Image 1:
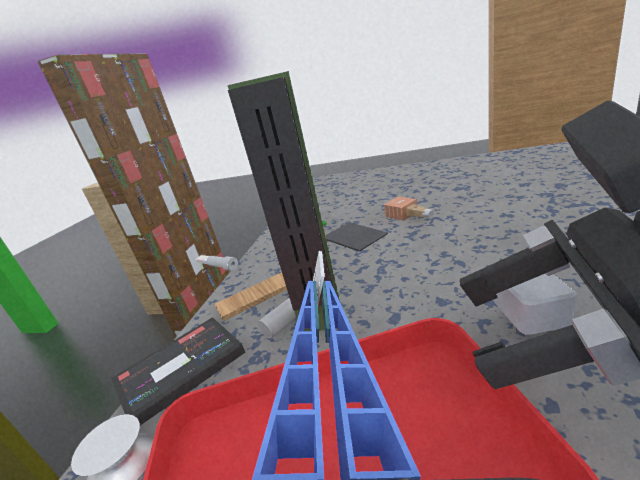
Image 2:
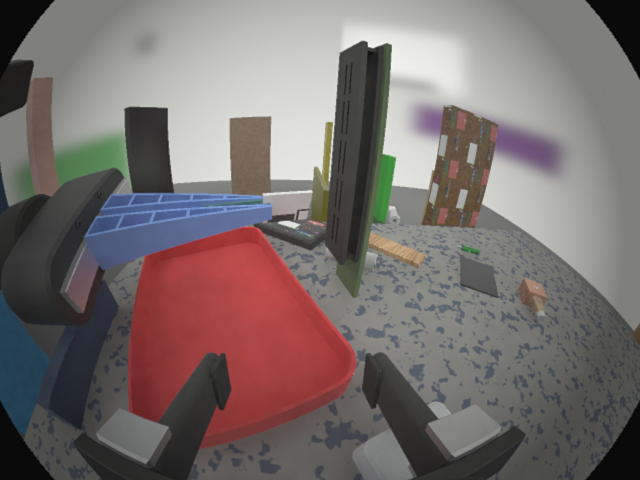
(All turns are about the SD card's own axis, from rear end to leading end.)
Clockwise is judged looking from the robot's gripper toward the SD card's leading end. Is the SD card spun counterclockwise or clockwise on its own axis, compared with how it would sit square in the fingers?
Clockwise
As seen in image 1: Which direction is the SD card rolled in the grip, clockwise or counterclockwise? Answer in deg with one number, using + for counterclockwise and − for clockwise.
-9
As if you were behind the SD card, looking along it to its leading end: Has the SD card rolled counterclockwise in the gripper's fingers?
No
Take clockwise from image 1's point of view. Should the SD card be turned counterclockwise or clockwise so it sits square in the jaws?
Counterclockwise
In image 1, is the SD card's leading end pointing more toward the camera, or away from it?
Away
